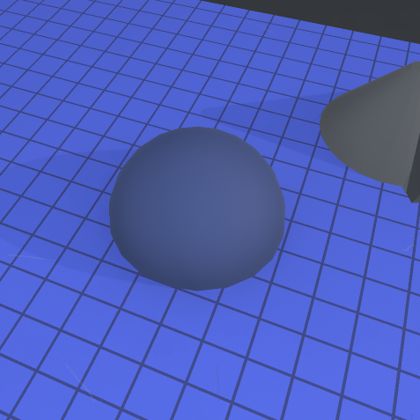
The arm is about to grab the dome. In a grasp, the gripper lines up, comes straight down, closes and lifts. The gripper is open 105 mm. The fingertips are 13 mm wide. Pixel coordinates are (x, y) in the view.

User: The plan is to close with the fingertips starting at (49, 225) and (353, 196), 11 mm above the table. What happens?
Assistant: It's held firmly, and lifts cleanly.
